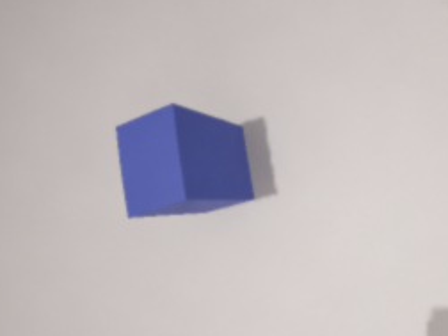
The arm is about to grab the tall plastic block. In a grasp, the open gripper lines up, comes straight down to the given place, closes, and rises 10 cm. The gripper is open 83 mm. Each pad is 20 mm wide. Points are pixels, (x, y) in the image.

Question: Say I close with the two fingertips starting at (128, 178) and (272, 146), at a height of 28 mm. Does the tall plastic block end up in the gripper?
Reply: Yes.
